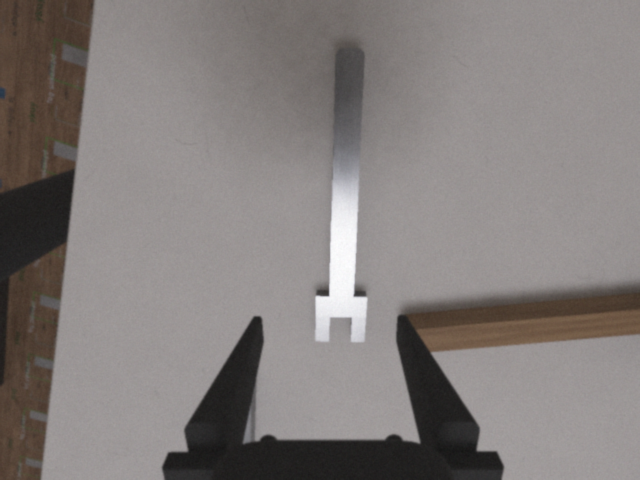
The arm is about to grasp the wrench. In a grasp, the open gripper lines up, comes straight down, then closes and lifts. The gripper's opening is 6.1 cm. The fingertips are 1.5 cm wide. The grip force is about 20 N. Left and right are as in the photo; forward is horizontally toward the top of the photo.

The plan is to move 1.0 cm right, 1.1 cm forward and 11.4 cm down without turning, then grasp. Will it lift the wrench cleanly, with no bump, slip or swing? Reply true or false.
true

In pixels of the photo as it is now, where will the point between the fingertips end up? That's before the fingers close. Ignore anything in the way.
(342, 224)

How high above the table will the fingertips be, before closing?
0.7 cm

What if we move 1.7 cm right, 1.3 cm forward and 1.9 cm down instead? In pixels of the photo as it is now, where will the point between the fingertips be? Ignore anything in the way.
(363, 283)

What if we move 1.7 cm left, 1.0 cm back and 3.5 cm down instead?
(298, 306)
